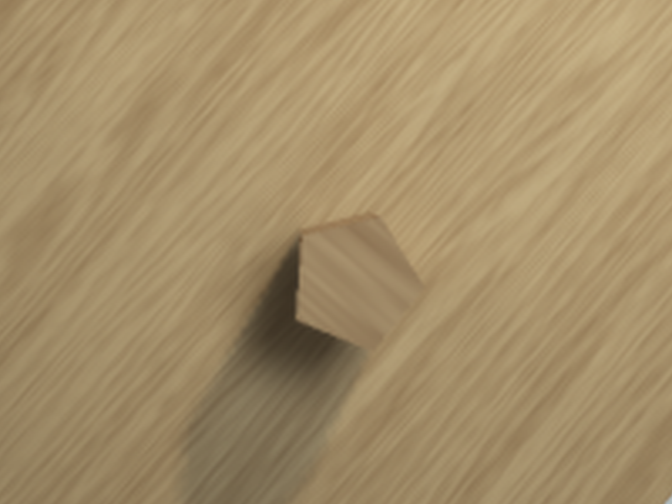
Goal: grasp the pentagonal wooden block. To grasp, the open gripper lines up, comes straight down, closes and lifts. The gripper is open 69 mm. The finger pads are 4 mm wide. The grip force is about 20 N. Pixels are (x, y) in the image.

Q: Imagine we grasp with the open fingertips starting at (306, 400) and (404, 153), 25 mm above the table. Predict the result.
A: It's held firmly, and lifts cleanly.
